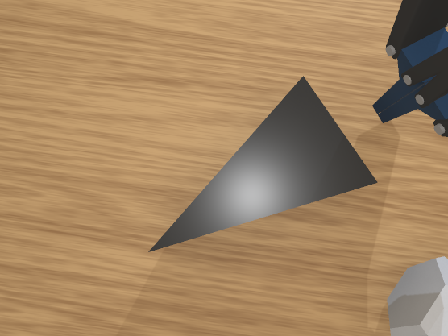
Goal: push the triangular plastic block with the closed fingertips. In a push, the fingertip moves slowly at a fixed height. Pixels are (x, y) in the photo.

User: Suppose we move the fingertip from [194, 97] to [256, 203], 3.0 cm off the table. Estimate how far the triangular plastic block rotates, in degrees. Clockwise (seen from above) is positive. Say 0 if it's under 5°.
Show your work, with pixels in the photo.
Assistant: In the photo, it goes mostly down.
The center of mass is at [275, 170].
The push's line passes left of the center of mass.
Pushing down, left of the center of mass, turns it counterclockwise.
Answer: -31
